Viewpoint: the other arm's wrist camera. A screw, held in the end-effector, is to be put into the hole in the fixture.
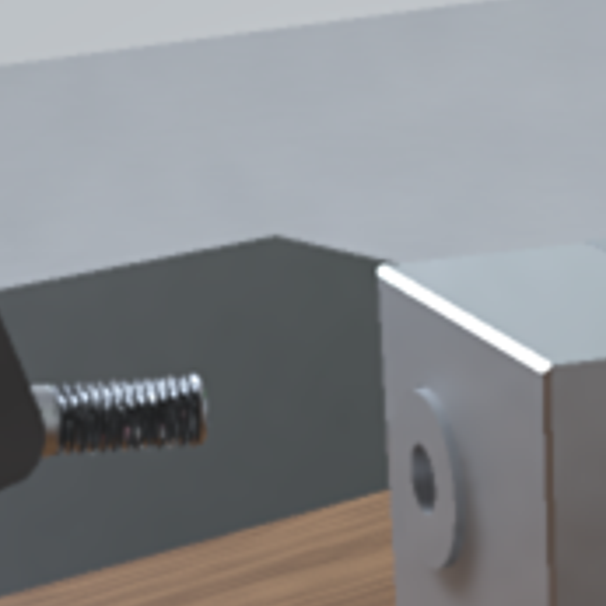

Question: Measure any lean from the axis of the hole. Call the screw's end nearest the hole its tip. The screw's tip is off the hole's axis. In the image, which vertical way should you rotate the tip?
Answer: Up
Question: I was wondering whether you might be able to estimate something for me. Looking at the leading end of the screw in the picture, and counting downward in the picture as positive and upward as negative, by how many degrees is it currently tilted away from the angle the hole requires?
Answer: +3°
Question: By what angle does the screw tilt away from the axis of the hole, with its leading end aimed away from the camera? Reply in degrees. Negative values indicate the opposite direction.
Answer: 1
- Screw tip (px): [199, 410]
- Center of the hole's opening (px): [423, 479]
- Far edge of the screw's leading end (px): [190, 412]
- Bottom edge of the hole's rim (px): [428, 515]
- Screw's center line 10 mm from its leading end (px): [110, 416]
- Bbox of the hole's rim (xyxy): [410, 443, 435, 515]
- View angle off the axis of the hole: 72 deg
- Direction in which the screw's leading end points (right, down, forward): [0.92, -0.12, 0.36]
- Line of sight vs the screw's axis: 76 deg
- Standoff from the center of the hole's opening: 0.026 m
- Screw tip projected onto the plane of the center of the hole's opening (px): [414, 382]
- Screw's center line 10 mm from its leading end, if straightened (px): [111, 421]
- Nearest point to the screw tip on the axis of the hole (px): [210, 510]
